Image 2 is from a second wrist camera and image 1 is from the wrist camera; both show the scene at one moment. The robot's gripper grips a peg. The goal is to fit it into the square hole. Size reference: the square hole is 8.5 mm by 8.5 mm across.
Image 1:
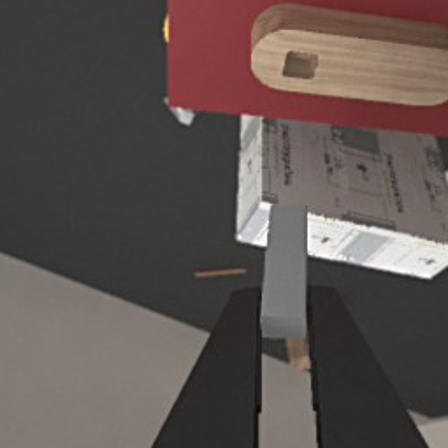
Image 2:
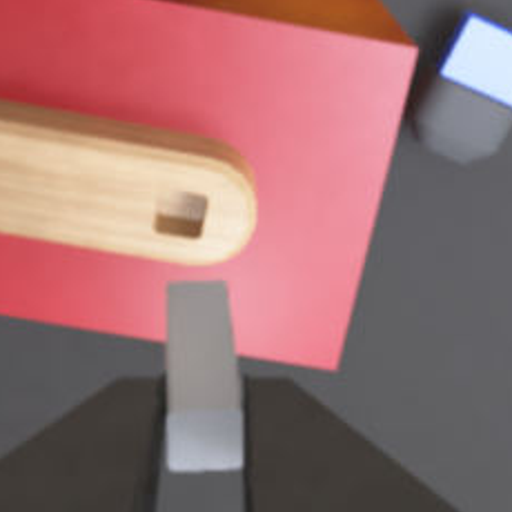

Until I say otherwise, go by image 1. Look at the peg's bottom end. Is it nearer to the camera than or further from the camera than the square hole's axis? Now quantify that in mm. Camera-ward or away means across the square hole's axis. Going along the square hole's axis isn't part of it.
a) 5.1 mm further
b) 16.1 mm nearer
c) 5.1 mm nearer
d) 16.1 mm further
a

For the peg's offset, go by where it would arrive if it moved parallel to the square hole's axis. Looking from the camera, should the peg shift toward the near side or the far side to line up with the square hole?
Near side

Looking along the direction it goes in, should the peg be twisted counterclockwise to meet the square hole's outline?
No.

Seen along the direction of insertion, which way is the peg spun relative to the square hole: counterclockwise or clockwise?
It's spun counterclockwise.

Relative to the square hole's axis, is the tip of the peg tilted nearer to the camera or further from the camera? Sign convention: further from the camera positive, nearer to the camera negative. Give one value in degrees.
6

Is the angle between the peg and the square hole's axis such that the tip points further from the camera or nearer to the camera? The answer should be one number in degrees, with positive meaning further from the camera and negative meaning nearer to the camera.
6

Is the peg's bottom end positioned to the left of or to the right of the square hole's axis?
Left

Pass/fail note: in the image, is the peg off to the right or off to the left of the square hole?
Off to the left

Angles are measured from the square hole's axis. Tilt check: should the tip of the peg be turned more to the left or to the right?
left

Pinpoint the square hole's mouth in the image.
[300, 65]

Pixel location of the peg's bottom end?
[288, 216]

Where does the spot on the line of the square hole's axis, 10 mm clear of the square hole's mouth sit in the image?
[302, 91]

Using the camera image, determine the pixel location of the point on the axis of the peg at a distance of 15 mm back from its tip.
[285, 278]

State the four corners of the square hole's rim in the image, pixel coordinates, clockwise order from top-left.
[287, 50], [320, 55], [312, 80], [281, 76]

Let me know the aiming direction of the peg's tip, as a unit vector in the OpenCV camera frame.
[0.04, -0.68, 0.73]

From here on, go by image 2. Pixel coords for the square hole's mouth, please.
[180, 214]

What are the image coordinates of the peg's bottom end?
[196, 307]

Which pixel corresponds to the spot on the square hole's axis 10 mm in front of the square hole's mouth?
[177, 238]

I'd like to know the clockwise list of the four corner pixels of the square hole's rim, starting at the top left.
[160, 187], [209, 196], [200, 241], [152, 232]

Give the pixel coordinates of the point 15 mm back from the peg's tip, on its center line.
[201, 380]

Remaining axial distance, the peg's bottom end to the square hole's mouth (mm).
43.3 mm

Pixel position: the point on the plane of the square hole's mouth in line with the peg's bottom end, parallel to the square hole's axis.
[206, 185]

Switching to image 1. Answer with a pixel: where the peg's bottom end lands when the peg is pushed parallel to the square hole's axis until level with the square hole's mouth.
[283, 81]

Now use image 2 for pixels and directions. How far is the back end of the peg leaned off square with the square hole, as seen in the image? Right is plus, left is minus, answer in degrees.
5°

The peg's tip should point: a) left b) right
b
